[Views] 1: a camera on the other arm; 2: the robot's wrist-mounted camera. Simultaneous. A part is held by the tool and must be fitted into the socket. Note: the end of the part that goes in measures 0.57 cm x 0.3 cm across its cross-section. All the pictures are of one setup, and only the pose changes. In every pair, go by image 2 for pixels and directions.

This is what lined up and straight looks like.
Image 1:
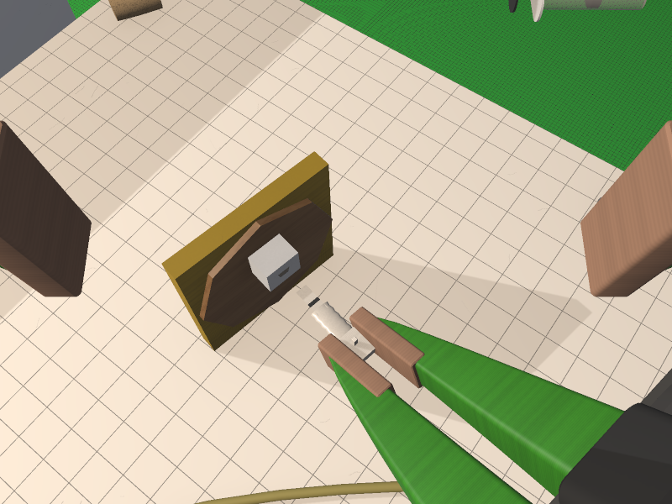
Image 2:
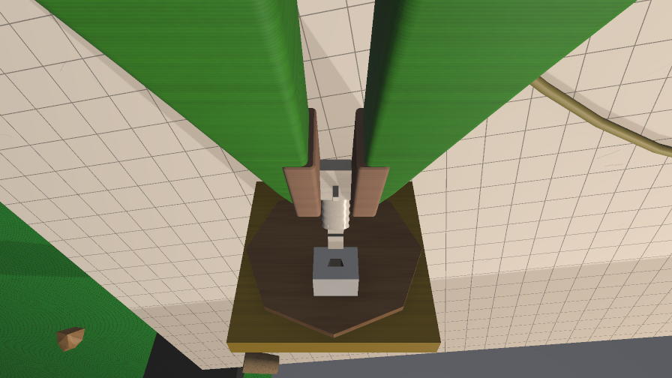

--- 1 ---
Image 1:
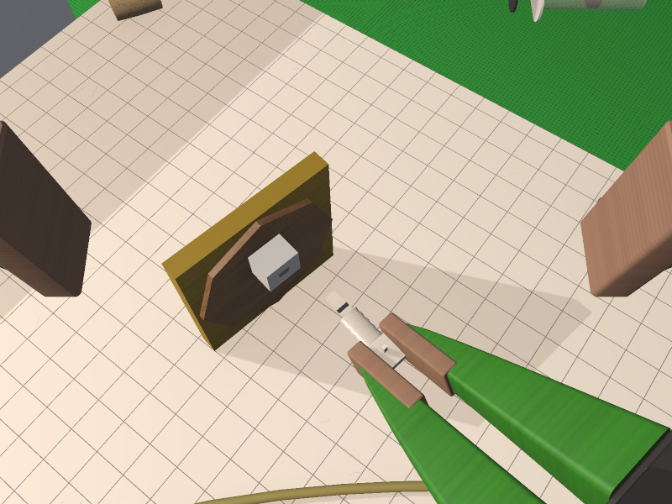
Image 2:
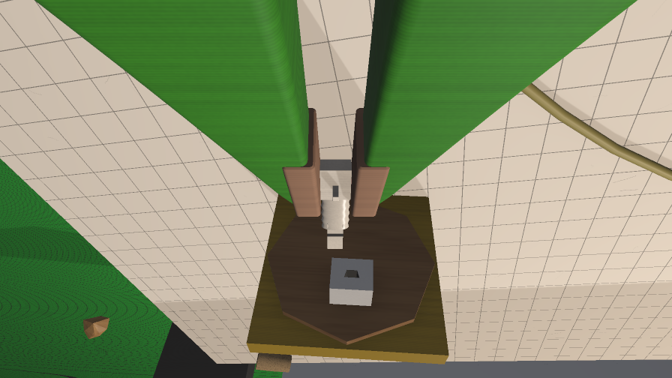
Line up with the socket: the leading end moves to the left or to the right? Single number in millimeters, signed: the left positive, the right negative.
-7.0
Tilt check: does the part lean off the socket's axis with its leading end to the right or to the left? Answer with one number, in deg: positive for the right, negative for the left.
-0.4
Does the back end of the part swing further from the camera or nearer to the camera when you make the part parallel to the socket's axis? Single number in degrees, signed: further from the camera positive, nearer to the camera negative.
-0.1
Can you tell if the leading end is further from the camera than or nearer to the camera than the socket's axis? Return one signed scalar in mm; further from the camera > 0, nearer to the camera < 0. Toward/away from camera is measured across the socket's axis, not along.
-2.0
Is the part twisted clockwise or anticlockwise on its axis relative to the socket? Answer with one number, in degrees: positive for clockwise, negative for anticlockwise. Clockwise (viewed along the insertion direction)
-3.5

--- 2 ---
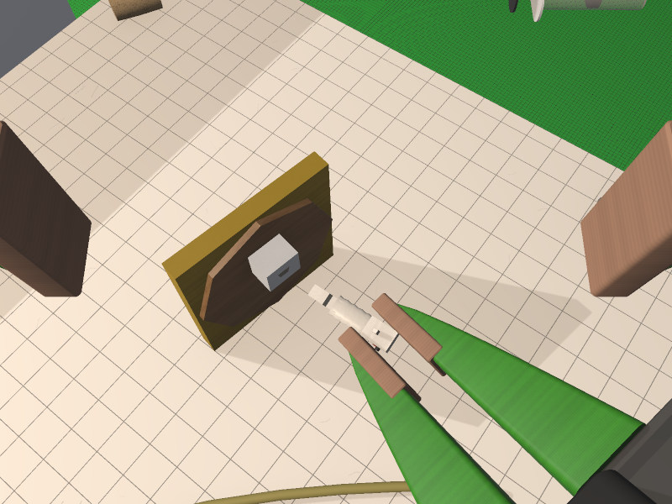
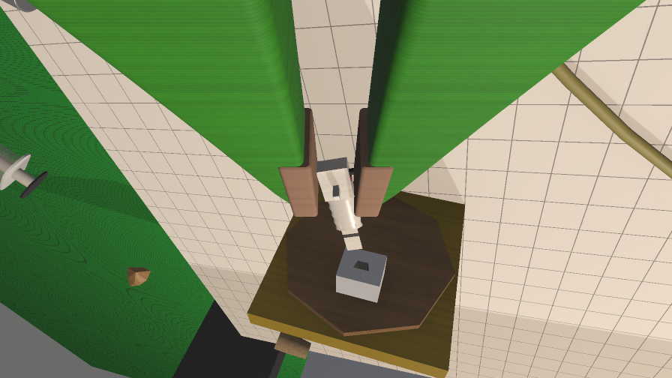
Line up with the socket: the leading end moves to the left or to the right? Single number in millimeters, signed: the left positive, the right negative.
-3.3
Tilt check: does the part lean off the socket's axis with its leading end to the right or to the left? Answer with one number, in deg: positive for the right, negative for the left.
+11.8
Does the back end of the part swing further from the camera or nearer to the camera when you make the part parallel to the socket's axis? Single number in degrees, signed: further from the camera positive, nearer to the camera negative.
-0.5
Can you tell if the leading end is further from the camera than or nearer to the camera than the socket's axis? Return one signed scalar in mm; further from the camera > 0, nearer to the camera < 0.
-2.3
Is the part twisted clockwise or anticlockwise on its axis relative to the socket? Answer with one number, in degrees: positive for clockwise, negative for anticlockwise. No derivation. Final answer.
-16.6

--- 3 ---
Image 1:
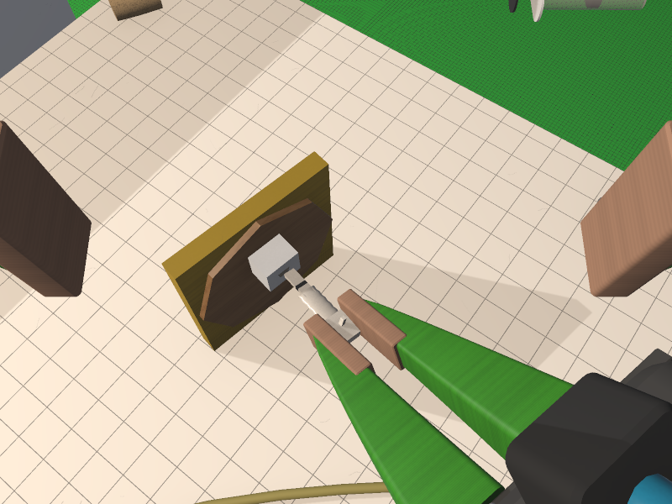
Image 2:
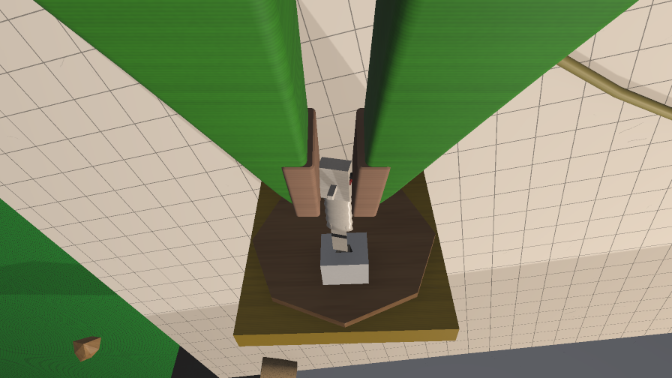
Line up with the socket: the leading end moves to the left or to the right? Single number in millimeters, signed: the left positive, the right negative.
-1.0
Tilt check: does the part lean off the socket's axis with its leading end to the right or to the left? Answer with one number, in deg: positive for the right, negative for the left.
0.0
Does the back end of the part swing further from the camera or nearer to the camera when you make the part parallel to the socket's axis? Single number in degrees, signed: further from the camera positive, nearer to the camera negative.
0.0
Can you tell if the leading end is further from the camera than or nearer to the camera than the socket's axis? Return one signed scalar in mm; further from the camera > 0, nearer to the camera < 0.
-0.7
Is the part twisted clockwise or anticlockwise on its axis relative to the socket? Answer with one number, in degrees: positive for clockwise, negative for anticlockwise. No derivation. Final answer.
+14.7
